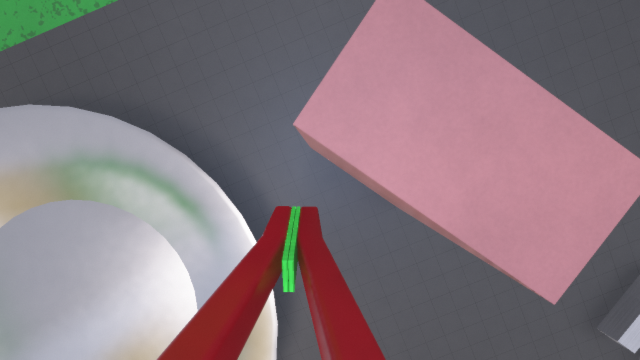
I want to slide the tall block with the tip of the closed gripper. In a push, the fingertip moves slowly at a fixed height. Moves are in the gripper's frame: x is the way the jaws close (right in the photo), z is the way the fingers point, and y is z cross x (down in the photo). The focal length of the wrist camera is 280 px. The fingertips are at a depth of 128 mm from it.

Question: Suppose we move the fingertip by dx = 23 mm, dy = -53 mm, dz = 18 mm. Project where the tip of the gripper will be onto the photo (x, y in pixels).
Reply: [348, 94]

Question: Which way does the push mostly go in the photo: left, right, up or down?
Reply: up

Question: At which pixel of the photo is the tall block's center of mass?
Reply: [395, 153]

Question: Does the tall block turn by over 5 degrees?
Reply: Yes

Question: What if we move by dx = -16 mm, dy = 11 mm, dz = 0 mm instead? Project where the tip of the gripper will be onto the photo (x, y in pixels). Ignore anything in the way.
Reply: [262, 239]
